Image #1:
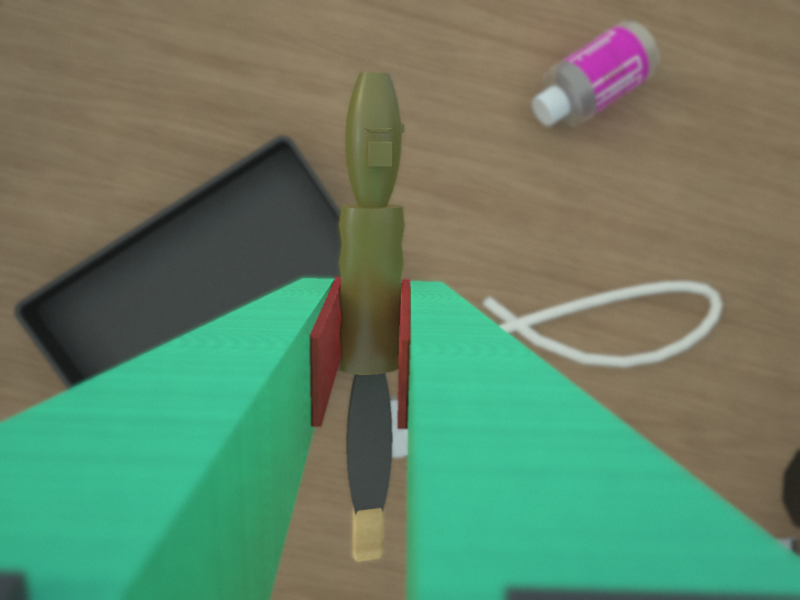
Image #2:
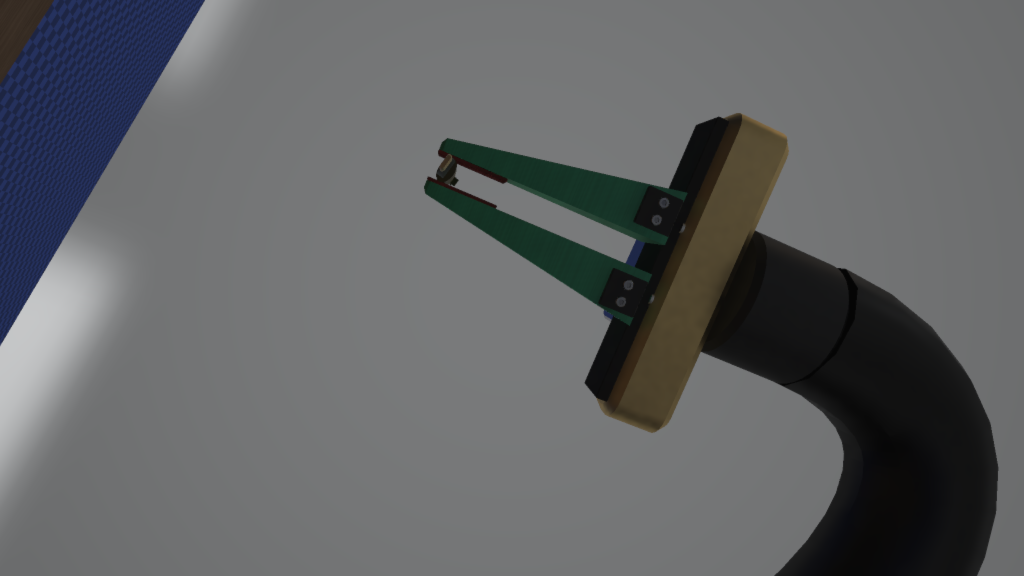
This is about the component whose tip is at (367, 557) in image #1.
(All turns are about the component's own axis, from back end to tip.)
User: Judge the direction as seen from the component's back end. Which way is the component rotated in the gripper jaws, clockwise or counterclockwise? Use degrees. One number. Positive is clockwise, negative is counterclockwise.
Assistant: -15
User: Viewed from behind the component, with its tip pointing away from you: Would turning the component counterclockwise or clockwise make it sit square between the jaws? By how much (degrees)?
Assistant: clockwise, 15°
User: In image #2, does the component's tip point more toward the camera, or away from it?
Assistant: toward
